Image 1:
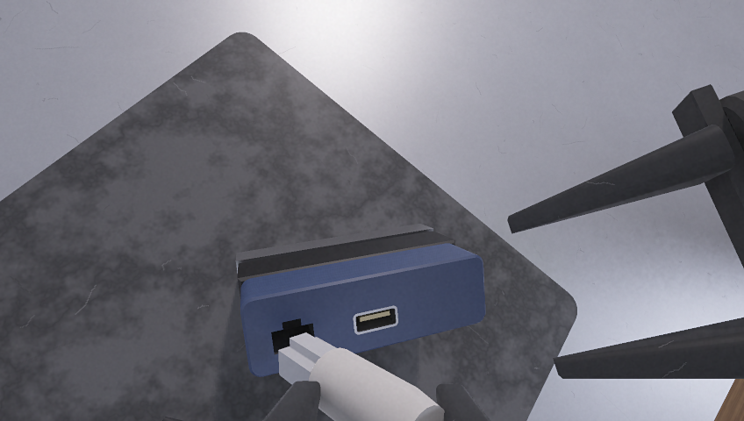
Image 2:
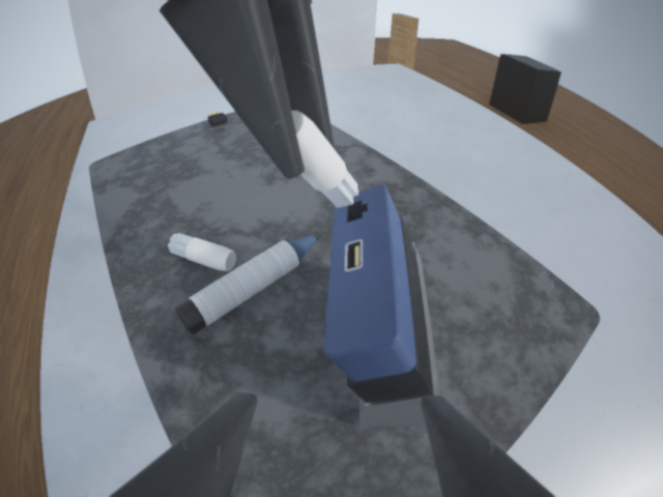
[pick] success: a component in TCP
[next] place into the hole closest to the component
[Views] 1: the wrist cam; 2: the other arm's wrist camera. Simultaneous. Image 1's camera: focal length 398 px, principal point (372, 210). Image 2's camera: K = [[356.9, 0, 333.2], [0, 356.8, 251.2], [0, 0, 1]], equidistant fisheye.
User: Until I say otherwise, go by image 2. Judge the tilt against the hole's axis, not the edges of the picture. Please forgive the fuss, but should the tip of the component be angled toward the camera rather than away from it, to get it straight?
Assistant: Yes
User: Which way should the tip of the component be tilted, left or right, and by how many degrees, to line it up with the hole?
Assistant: Left, 8 degrees
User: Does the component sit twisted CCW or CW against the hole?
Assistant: It sits twisted 6° CW.
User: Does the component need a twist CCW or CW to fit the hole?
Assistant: It needs a 6° twist CCW.
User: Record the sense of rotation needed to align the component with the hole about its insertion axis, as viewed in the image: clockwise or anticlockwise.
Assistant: anticlockwise
